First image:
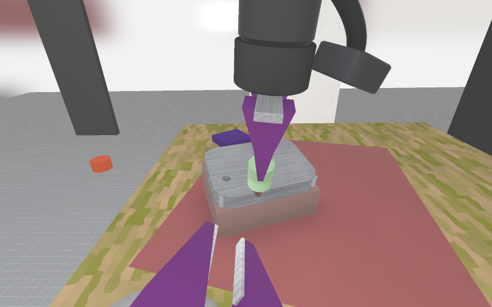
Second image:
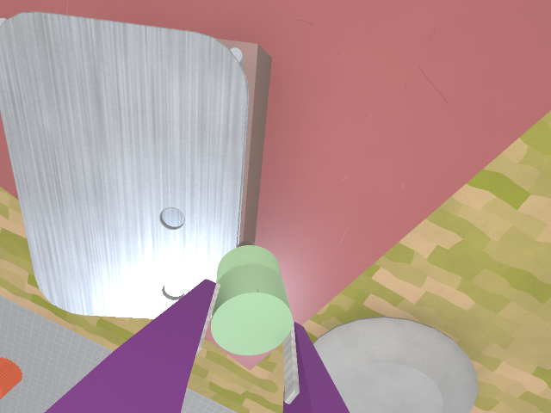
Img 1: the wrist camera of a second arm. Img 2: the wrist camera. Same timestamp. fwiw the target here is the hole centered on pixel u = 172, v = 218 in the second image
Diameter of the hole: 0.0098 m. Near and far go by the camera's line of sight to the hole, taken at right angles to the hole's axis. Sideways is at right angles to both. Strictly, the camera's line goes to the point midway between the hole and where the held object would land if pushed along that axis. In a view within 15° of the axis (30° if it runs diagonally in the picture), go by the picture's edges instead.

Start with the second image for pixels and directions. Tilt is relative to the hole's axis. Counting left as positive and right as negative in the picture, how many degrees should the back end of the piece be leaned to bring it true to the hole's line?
5°
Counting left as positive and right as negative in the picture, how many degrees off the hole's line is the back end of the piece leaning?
-5°
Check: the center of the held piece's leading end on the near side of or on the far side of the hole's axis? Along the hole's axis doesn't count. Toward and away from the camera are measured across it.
far side
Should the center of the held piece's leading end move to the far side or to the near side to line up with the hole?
near side
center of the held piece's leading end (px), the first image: (257, 193)
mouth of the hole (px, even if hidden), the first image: (257, 172)
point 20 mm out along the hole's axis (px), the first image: (258, 158)
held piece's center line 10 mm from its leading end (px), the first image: (258, 187)
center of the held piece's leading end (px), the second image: (247, 248)
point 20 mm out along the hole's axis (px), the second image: (155, 240)
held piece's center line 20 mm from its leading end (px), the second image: (248, 276)
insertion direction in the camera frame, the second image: [-0.05, -0.35, 0.94]
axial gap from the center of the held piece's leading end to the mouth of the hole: 0.9 mm
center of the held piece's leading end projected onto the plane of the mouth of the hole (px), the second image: (247, 247)
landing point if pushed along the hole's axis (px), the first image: (257, 194)
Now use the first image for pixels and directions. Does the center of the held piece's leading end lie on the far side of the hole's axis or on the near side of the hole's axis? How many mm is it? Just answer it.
34.2 mm to the near side
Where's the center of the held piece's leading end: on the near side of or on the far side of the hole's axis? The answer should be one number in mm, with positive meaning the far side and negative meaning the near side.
-34.2
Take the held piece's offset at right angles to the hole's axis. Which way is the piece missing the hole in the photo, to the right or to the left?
It's missing it to the right.
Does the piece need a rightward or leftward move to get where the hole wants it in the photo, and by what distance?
Leftward, 3.4 mm
